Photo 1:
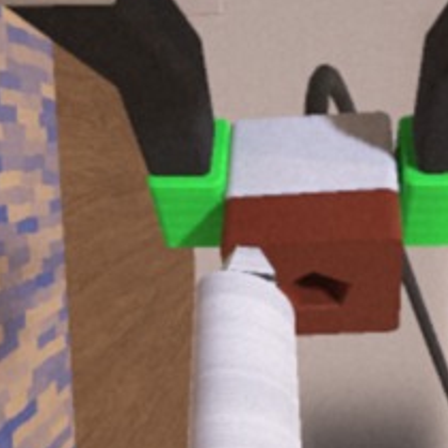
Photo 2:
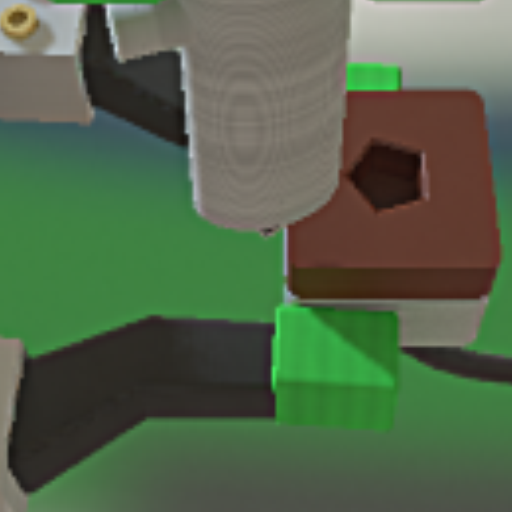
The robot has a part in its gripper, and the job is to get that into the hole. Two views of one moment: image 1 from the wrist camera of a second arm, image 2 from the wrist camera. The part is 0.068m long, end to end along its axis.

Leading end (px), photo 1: (245, 256)
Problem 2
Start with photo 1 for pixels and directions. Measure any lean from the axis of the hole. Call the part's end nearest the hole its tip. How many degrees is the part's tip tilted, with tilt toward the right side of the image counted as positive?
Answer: -3°
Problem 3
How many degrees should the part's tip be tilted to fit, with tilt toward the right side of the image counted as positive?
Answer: 3°
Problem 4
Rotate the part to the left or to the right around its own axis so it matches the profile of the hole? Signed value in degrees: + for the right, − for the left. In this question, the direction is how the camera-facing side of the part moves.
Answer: 17
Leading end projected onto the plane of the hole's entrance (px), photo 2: (267, 234)
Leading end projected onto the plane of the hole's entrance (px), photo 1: (246, 234)
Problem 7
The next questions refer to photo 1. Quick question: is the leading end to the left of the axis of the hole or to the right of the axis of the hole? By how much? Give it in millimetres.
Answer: 9.4 mm left
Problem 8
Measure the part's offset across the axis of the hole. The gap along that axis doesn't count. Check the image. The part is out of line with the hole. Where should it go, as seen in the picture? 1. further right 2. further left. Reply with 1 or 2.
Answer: 1
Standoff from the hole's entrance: 3.5 mm
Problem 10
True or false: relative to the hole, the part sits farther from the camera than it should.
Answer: False
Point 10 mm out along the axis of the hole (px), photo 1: (317, 356)
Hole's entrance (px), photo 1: (316, 292)
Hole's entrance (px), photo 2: (389, 174)
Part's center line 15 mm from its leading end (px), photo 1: (246, 367)
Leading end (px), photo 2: (267, 220)
